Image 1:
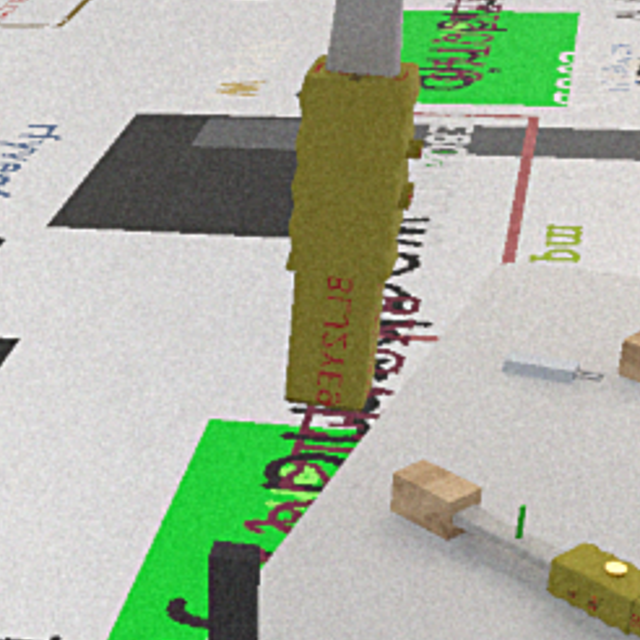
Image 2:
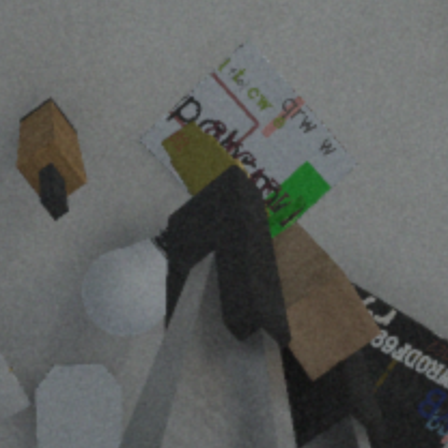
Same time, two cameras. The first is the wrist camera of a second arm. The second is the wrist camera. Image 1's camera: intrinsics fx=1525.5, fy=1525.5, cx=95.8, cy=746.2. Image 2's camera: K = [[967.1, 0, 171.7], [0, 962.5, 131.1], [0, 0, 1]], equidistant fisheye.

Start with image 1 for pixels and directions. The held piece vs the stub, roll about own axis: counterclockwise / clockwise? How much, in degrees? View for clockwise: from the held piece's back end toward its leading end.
Clockwise, 2.0°
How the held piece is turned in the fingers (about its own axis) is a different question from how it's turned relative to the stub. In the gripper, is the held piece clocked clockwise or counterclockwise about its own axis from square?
Clockwise
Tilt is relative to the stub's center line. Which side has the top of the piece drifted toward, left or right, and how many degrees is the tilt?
Right, 3.2°
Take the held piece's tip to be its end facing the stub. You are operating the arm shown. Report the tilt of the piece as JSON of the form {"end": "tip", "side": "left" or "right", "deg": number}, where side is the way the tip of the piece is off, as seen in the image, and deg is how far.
{"end": "tip", "side": "left", "deg": 3.2}
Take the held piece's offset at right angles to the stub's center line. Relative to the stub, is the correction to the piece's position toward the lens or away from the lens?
Toward the lens
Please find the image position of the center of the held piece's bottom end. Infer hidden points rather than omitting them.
[328, 394]
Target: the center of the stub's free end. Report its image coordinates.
[233, 550]
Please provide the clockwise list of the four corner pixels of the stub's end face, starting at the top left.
[214, 540], [260, 544], [253, 561], [207, 556]
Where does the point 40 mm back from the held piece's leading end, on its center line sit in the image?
[366, 31]
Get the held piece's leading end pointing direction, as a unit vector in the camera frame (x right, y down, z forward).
[0.00, 0.77, 0.64]
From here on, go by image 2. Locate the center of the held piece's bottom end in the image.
[189, 150]
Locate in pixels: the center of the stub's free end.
[54, 206]
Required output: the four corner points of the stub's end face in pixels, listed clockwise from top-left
[39, 201], [53, 191], [68, 211], [55, 221]
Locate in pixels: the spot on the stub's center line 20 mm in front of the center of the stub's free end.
[56, 235]
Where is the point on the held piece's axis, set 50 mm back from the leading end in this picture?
[256, 235]
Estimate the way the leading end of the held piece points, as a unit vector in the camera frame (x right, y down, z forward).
[-0.17, -0.22, 0.96]
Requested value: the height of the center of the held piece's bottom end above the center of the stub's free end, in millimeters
5.2 mm
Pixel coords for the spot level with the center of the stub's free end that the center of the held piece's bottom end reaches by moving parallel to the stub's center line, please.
[185, 144]
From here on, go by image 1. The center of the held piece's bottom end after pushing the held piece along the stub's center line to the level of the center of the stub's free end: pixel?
[326, 434]
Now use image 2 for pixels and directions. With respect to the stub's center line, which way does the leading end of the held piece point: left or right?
Left
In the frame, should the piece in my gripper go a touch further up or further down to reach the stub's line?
down
